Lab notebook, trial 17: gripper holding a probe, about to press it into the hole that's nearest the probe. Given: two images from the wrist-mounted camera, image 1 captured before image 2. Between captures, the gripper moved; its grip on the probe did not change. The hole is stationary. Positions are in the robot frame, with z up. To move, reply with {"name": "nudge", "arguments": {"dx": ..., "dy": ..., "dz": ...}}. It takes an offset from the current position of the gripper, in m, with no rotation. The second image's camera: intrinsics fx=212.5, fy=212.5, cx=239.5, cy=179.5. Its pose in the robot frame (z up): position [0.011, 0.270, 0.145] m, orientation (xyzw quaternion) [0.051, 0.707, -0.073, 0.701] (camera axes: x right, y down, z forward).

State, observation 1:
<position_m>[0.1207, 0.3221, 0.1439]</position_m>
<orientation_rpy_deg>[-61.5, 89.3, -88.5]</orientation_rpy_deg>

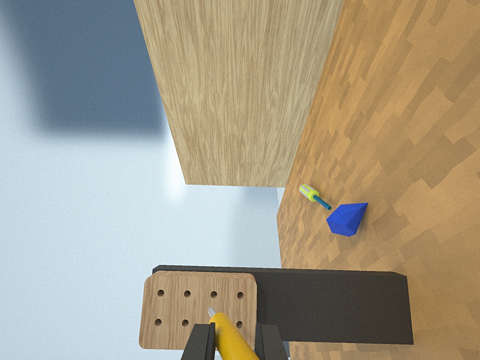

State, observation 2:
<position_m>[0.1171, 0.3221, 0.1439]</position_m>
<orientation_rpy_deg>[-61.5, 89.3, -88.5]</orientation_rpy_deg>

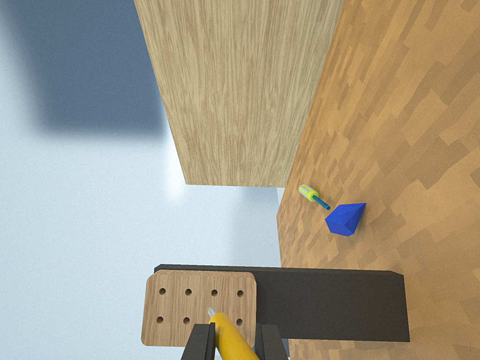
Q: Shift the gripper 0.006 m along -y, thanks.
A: {"name": "nudge", "arguments": {"dx": 0.0000, "dy": -0.0060, "dz": 0.0000}}
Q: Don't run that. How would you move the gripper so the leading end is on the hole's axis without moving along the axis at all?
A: {"name": "nudge", "arguments": {"dx": 0.0000, "dy": 0.0031, "dz": 0.0003}}
